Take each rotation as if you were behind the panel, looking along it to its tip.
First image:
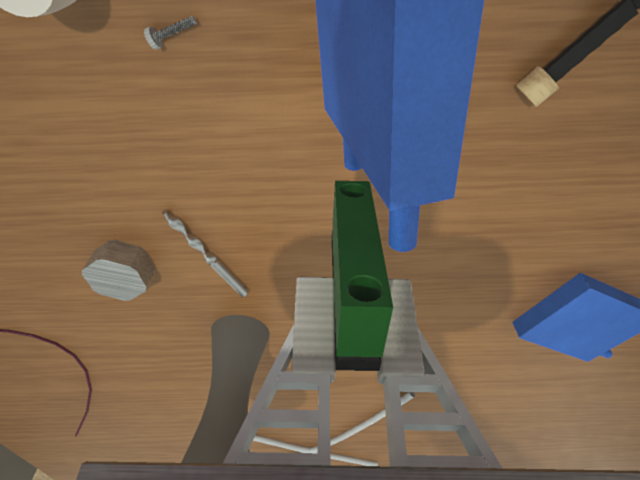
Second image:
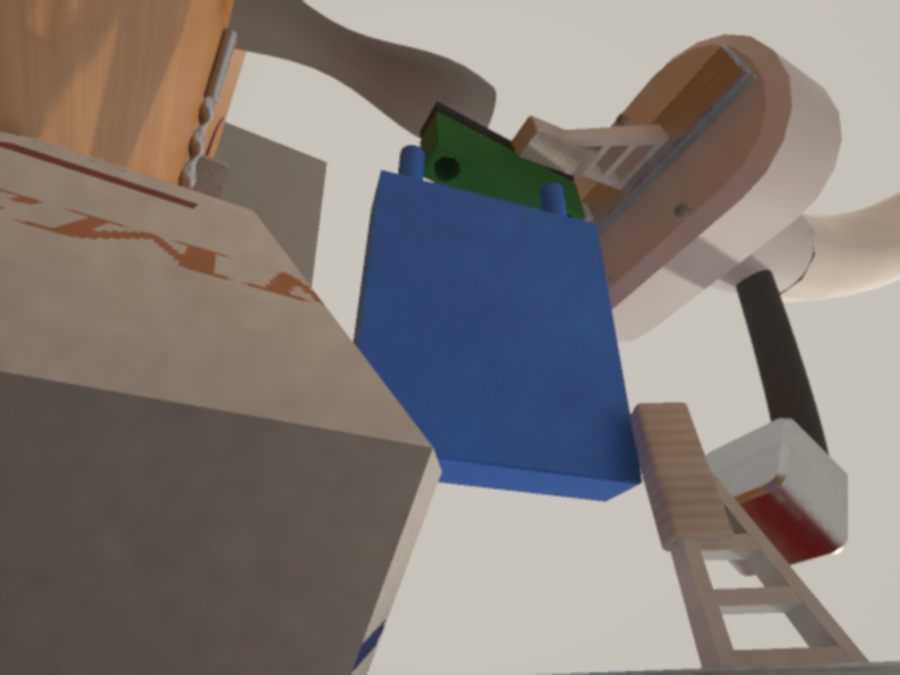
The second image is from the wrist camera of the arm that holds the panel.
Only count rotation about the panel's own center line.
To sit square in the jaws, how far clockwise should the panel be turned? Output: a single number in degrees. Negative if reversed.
-16
